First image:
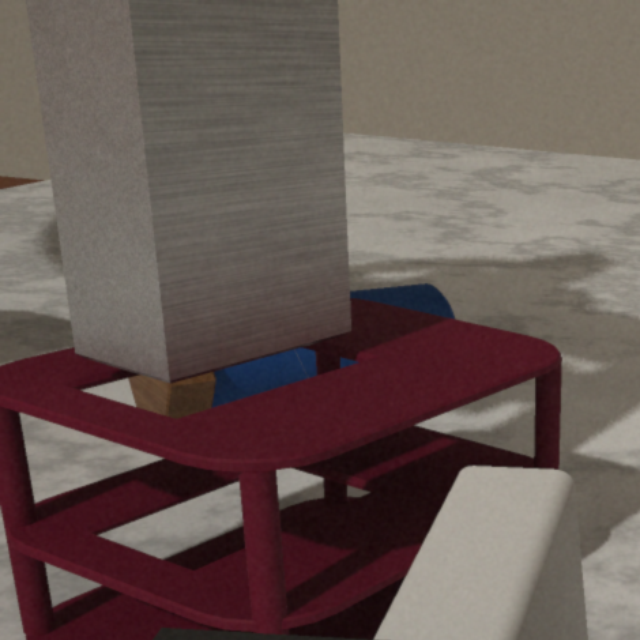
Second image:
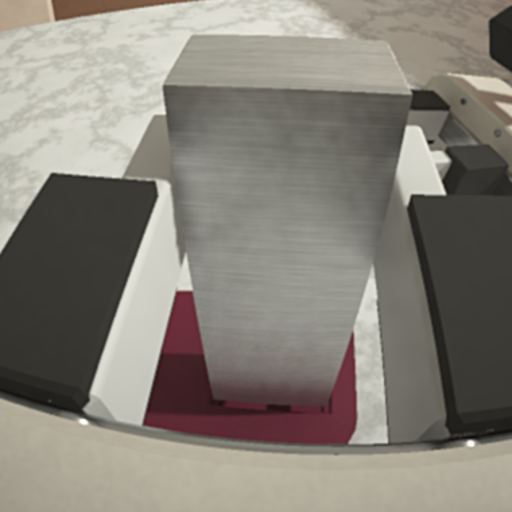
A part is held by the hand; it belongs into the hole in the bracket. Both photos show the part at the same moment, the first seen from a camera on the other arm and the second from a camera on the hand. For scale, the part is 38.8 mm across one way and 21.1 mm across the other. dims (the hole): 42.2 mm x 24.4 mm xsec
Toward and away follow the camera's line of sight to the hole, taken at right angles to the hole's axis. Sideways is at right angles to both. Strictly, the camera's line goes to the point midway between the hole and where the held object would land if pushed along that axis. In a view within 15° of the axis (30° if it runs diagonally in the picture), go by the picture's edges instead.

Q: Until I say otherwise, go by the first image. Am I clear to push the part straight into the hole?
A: Yes. It's lined up and straight, so guide it straight in.

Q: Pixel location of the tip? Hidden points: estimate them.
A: (222, 345)

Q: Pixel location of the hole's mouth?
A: (229, 369)

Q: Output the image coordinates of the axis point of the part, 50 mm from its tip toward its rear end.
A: (193, 23)

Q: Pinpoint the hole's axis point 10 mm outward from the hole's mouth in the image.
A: (224, 310)

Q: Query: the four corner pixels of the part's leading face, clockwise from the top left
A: (83, 357), (264, 314), (345, 335), (170, 383)

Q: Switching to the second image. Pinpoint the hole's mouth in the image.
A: (272, 379)

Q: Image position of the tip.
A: (271, 378)

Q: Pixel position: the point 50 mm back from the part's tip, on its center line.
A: (277, 301)

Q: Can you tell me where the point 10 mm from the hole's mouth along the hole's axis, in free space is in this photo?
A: (272, 368)

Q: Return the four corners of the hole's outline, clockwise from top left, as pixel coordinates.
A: (219, 347), (329, 353), (329, 411), (209, 404)

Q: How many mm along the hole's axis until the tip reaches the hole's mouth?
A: 4 mm

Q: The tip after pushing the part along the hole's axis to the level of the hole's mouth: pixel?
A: (271, 382)

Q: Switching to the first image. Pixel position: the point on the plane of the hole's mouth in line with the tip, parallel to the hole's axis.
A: (224, 367)

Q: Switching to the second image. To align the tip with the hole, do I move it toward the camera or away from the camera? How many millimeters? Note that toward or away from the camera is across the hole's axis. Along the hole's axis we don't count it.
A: Away, 1 mm

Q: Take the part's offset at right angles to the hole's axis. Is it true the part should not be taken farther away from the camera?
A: No
